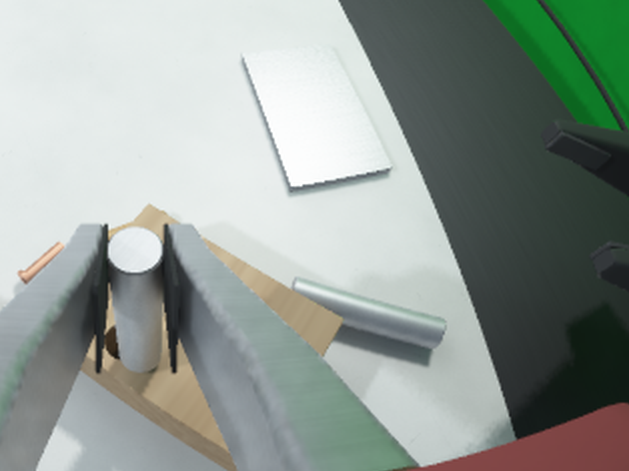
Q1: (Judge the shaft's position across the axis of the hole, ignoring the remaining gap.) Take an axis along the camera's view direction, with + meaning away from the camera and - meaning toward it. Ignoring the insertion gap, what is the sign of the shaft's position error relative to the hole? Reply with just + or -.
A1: -
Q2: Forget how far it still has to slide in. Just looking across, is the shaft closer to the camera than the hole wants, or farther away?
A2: closer
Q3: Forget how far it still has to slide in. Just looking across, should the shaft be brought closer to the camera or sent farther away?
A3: farther away
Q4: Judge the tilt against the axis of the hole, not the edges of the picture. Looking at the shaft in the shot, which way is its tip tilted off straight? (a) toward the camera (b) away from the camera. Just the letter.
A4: a
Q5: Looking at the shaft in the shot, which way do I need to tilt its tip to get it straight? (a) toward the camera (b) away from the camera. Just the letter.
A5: b
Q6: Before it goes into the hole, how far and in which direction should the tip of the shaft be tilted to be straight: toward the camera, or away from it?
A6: 5° away from the camera
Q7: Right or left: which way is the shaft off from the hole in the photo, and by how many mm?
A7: Right, 5 mm
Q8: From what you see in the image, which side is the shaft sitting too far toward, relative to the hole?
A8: The right
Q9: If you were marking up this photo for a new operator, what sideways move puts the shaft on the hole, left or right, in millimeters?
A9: Left, 5 mm
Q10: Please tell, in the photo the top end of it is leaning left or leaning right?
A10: left
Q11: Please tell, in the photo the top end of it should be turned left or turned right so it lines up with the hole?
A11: right
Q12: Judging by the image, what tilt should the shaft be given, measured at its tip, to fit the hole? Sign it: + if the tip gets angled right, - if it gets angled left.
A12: -2°
